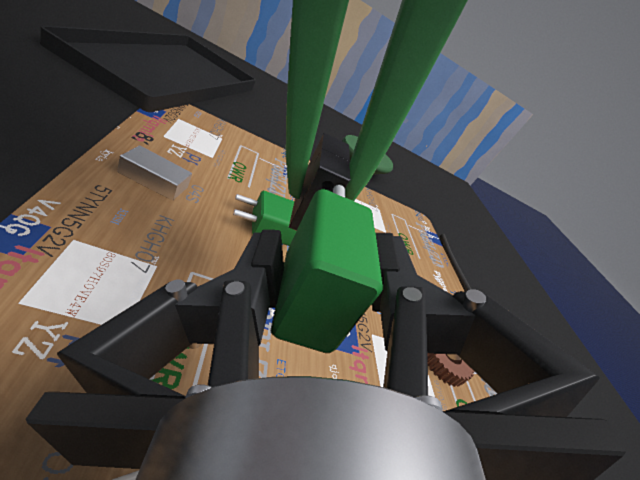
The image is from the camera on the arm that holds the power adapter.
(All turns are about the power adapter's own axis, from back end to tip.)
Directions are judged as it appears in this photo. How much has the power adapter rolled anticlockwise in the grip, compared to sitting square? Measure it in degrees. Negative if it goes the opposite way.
-24

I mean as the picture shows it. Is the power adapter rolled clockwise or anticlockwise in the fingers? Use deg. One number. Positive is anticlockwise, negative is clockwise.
-24

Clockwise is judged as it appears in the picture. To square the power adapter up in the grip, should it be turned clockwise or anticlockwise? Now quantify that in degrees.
Anticlockwise, 24°
